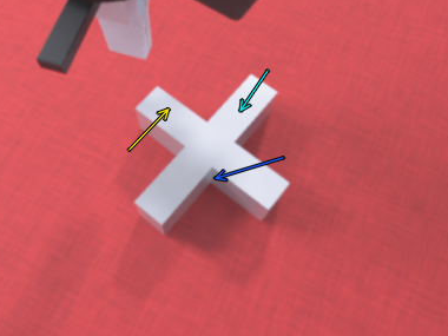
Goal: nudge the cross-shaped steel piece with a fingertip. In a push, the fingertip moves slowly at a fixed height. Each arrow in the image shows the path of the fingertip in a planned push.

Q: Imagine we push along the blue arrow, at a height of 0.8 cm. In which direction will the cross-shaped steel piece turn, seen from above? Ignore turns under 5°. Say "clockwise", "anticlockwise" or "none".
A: clockwise
